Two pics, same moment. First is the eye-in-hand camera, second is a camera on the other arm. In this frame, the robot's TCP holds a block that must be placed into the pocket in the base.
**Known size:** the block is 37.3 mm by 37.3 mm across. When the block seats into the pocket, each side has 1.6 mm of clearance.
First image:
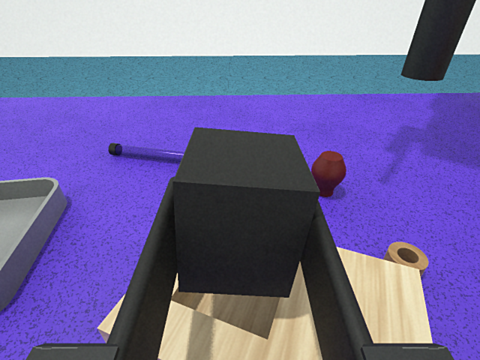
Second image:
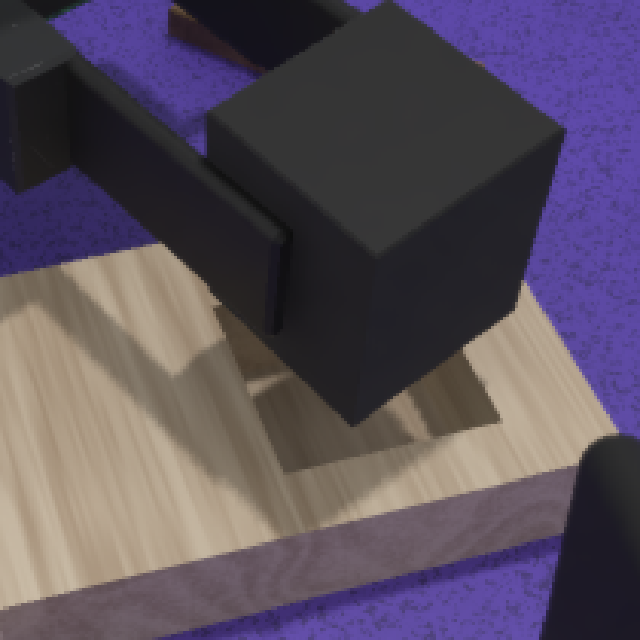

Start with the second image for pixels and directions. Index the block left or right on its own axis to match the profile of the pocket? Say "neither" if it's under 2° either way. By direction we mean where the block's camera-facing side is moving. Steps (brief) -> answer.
Across its leading end, its midline runs from (290, 240) to (433, 367)
Matched to the pocket, that would run from (323, 225) to (398, 384)
So it's rolled about 22° right
=> Left
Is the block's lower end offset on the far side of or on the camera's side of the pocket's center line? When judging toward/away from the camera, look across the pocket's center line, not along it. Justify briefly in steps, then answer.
The second image: leading end at (359, 301), pocket at (352, 362)
The first image: leading end at (234, 253), pocket at (236, 275)
Let g be the gap along the axis, d the offset away from the second image's camera, and s the offset to the right in the second image
s ≈ -0.6 mm
In the second image it looks 10.5 mm out along the axis: 0.65 g + 0.76 d = 10.5
In the first image it looks 8.0 mm out along the axis: 0.59 g - 0.51 d + 0.63 s = 8.0
Solving: g = 15.0 mm, d = 1.0 mm
=> Far side
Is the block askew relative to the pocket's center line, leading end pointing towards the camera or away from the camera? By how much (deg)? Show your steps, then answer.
If it were straight, the block would be seen about 43° from end-on
It's seen about 38° from end-on
Its tail end leans 43 - 38 = 5° towards the camera, so its leading end points away from the camera
=> 5° away
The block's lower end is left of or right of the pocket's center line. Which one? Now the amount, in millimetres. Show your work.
Leading end at (359, 301), pocket at (352, 362)
Gap along the axis ≈ 15.0 mm
Pushed straight in, it lands at (350, 357)
Its miss has a component of 3.1 px left
Scale that way ≈ 5.55 px/mm
Offset = 3.1 / 5.55 = 0.6 mm
=> 0.6 mm left
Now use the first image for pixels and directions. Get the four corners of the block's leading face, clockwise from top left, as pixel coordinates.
(195, 220), (275, 226), (287, 297), (180, 291)
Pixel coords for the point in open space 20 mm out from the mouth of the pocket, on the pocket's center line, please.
(235, 243)
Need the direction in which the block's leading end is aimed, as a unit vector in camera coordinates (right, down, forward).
[-0.09, 0.85, 0.52]
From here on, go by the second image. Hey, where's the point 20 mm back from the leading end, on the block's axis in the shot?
(369, 226)
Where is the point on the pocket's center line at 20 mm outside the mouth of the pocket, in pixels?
(365, 286)
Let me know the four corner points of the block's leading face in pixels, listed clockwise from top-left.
(212, 292), (365, 189), (510, 311), (352, 426)
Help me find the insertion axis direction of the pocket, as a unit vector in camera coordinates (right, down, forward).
[0.03, 0.60, 0.80]
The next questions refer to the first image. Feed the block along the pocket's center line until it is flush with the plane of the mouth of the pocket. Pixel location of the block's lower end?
(235, 277)
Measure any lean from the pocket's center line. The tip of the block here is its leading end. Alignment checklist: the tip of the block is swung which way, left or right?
left
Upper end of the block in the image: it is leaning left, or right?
right
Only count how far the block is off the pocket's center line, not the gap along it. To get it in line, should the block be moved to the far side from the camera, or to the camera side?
To the far side from the camera, 1.0 mm.
